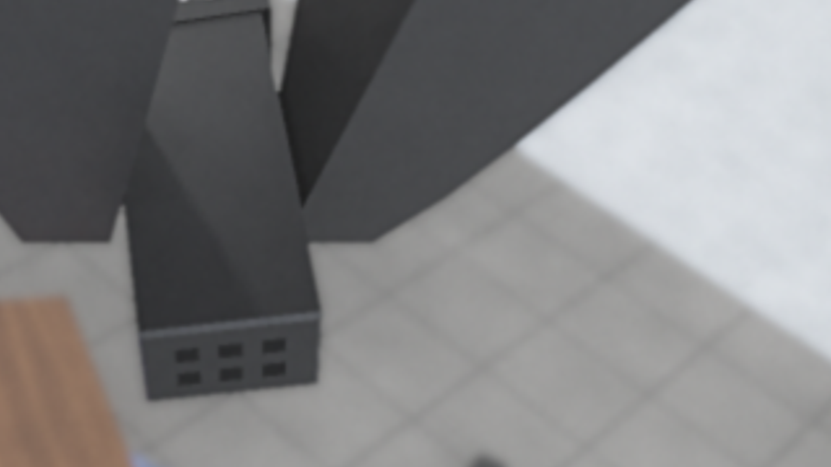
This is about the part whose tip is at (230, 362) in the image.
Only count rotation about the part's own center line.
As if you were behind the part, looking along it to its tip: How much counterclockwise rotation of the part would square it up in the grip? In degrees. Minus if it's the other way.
11
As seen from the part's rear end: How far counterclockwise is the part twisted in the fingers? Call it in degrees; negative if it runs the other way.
-11
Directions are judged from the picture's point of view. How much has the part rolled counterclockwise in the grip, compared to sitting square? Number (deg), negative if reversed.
11
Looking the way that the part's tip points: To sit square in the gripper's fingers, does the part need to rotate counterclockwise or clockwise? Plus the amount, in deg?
11 deg counterclockwise
